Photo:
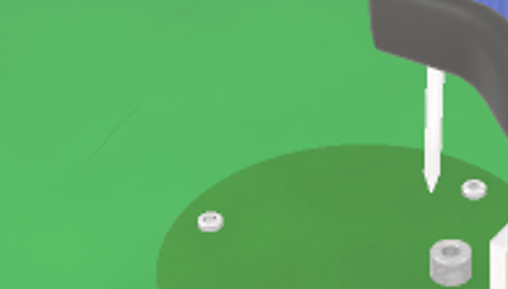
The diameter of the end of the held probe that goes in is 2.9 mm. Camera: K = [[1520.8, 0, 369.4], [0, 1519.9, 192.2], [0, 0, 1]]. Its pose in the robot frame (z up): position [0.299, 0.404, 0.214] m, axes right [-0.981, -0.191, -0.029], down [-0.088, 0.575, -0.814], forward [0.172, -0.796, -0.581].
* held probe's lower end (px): [431, 192]
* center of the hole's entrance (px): [450, 250]
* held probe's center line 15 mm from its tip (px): [433, 121]
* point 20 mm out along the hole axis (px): [451, 161]
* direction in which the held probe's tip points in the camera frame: [-0.01, 0.84, 0.54]
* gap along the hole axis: 12.0 mm
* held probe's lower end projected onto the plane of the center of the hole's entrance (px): [431, 244]
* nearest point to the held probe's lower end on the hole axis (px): [451, 197]
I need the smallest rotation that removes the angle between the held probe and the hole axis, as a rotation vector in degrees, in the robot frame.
[-3, 2, 0]
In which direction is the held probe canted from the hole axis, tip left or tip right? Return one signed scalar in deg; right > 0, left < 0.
-2
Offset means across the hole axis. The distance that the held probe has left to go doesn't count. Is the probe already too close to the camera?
No
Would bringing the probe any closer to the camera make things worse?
No
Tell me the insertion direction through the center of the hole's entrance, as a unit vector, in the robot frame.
[0.00, 0.00, -1.00]
